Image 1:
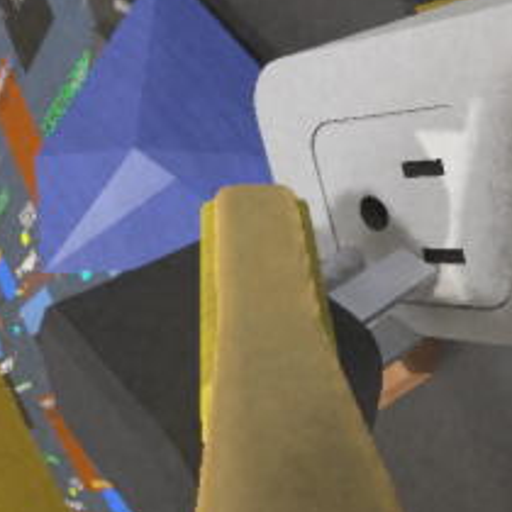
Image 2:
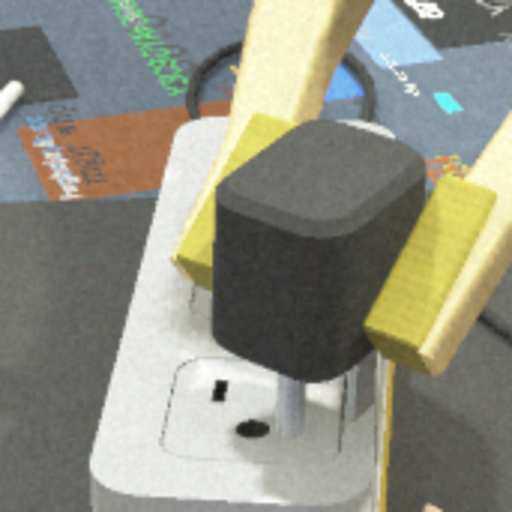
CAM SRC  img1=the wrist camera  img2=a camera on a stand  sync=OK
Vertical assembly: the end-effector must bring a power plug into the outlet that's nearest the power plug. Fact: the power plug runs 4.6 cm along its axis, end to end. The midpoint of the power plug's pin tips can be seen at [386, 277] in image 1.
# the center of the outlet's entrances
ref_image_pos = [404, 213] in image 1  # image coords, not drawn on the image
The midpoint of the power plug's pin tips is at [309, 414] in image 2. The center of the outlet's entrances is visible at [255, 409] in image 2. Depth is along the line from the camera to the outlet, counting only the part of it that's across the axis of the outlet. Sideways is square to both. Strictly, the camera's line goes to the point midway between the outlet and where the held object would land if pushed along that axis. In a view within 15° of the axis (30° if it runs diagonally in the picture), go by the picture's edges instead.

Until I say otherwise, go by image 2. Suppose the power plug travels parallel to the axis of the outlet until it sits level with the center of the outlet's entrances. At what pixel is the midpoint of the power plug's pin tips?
[309, 426]

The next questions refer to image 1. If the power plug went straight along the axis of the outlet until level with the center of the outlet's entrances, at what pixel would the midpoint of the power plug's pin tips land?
[396, 271]

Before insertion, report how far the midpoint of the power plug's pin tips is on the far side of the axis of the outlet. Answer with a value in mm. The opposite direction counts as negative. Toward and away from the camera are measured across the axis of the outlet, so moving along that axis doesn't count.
7.7

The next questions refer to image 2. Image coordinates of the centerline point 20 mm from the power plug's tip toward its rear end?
[314, 311]

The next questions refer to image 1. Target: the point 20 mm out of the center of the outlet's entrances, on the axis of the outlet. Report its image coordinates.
[301, 272]

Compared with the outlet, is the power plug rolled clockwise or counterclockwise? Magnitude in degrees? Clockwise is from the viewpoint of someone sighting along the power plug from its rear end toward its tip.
28° clockwise

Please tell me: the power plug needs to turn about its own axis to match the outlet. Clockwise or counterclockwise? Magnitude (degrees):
28° counterclockwise

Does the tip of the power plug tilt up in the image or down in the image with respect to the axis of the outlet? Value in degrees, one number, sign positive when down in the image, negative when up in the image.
-1

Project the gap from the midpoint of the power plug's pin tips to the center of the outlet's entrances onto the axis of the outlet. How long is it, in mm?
2.3 mm

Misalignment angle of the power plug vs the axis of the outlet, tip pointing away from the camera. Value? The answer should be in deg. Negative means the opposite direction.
-3

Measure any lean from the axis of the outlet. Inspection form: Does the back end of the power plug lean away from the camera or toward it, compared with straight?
The back end leans 3° away from the camera.

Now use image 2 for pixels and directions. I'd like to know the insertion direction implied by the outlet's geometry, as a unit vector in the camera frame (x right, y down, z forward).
[0.04, 0.88, 0.47]

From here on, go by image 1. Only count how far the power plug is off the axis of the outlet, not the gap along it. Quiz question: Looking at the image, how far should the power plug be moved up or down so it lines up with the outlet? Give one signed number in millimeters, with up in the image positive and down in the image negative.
+6.4 mm

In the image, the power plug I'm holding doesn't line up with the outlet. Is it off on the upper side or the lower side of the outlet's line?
lower
